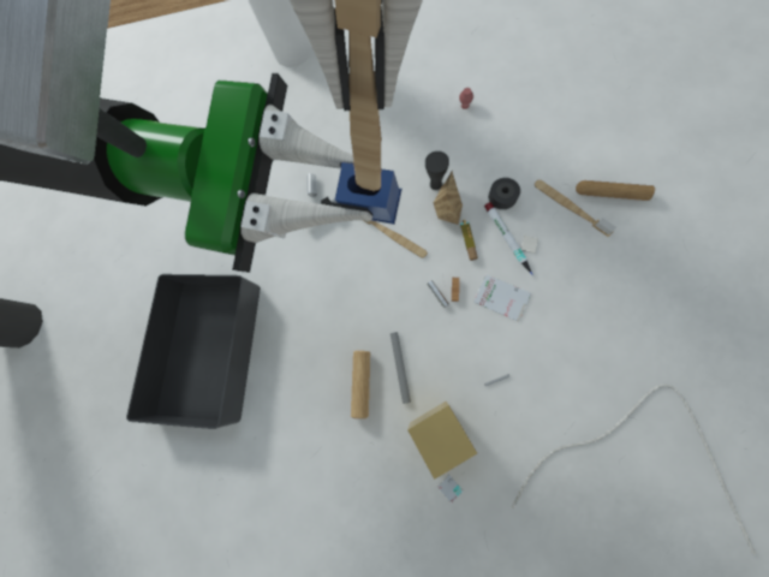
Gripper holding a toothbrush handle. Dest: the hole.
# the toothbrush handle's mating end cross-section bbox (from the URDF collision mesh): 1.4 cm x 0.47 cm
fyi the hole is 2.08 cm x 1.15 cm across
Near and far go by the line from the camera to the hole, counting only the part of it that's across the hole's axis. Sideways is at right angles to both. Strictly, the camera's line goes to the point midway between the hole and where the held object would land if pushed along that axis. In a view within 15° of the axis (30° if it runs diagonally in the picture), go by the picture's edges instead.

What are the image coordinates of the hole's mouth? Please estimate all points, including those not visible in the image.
(363, 185)
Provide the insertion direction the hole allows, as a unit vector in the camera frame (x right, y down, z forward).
[0.14, 0.02, 0.99]
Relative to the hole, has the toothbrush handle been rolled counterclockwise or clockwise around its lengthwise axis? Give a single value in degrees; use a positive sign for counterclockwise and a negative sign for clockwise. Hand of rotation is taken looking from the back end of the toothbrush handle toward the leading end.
-4
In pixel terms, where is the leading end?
(368, 186)
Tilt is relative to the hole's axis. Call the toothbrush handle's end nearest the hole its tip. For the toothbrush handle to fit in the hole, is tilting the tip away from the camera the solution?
Yes
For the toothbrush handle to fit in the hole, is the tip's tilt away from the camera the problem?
No
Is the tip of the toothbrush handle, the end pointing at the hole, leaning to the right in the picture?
No
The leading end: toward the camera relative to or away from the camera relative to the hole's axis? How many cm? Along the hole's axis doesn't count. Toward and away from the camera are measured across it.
0.6 cm toward
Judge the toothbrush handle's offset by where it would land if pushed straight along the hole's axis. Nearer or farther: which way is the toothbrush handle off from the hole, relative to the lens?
Nearer
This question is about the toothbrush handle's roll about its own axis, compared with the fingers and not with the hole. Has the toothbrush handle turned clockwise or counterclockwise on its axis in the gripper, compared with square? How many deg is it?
20° clockwise
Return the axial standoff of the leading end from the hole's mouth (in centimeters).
1.0
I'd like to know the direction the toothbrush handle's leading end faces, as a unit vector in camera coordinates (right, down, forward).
[-0.02, 0.15, 0.99]
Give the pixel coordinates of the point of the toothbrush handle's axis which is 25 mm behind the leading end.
(367, 163)
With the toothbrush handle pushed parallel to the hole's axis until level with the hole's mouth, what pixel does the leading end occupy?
(371, 192)
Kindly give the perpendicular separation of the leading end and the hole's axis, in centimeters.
0.6
